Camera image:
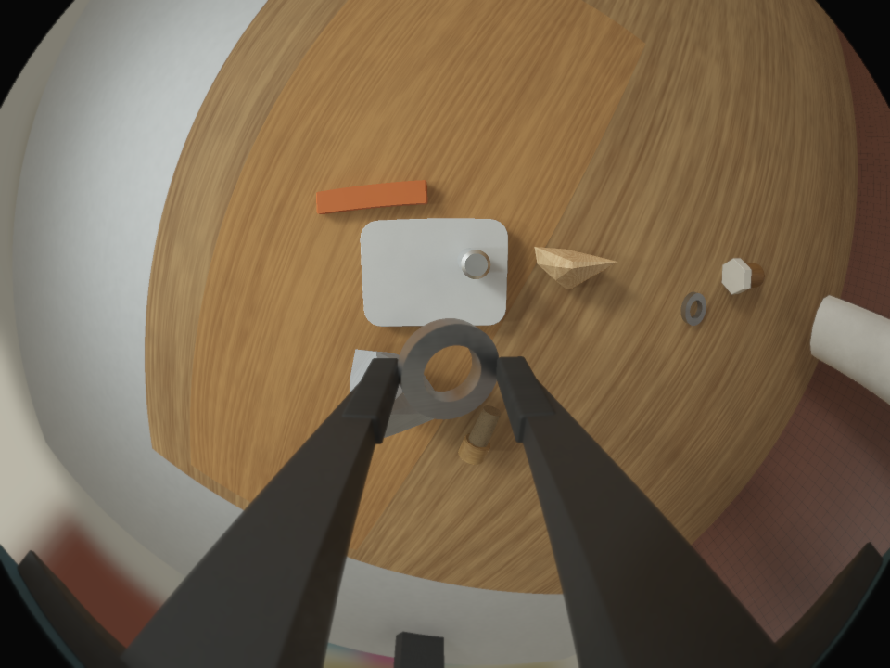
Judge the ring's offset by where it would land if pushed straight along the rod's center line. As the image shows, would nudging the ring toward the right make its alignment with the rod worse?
No
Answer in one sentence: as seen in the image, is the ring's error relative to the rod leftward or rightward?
Its error is leftward.
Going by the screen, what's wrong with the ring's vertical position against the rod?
It's low
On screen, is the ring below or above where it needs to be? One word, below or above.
below
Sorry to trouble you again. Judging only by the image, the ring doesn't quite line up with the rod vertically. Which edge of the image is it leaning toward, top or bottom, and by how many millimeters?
Bottom, 23 mm
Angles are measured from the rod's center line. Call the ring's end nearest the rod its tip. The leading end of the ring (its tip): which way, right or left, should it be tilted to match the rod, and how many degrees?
Right, 18°
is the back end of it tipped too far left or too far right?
right
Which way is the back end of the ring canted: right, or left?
It's canted right.
